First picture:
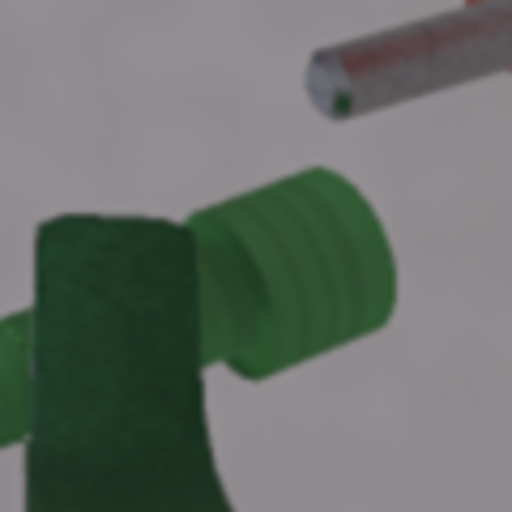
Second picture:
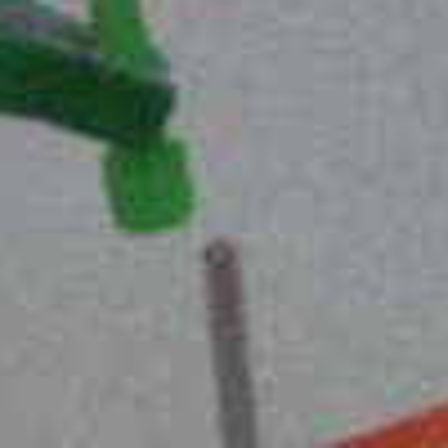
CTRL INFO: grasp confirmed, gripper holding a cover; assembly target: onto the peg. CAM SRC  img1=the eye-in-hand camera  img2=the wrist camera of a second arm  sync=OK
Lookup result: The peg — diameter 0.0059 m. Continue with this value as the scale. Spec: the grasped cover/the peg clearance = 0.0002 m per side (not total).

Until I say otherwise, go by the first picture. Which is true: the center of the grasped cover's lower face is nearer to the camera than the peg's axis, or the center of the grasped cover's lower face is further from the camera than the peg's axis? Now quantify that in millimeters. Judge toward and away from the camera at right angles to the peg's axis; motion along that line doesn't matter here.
Nearer, 0.1 mm
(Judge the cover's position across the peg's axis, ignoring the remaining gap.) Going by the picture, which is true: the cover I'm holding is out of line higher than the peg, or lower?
lower
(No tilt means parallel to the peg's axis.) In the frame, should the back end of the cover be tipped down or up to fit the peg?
up
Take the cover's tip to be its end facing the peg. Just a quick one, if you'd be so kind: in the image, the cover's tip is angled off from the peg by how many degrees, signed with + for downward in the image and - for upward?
-3°
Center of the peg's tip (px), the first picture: [319, 88]
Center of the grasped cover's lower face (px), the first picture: [344, 248]
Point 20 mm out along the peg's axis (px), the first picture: [89, 157]
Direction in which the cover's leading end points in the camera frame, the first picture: [0.87, -0.29, 0.39]
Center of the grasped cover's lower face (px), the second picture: [154, 215]
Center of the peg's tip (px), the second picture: [219, 245]
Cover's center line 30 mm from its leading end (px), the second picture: [120, 38]
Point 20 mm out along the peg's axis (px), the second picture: [207, 127]
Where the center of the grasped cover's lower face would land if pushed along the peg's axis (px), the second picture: [156, 228]
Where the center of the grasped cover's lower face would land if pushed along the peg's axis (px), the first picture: [370, 239]
